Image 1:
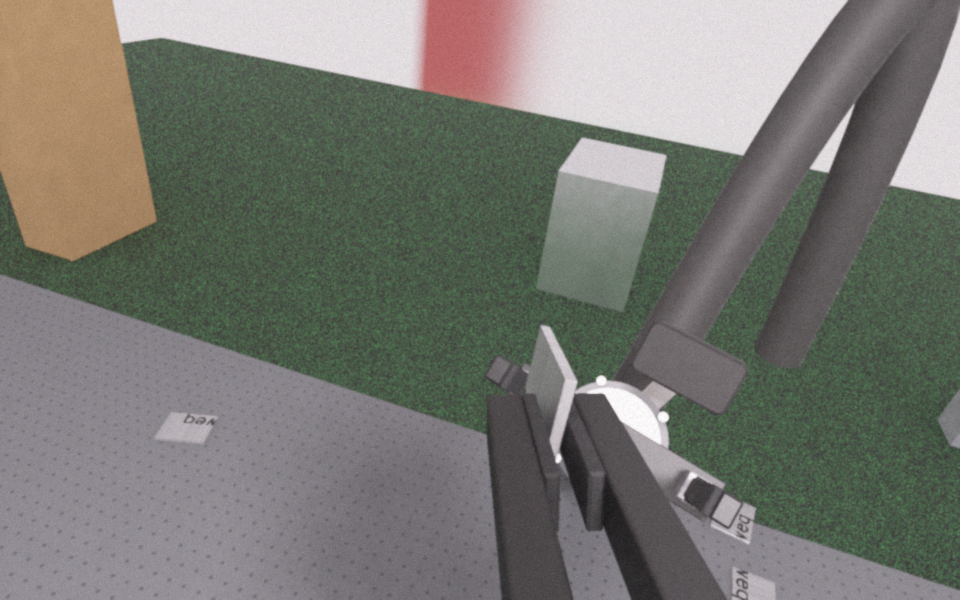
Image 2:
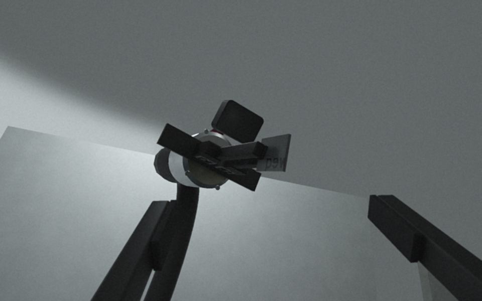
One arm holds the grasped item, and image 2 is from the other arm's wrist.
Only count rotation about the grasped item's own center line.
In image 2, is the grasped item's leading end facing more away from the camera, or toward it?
toward
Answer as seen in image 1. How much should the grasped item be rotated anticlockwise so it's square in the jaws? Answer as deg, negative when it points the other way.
12.6
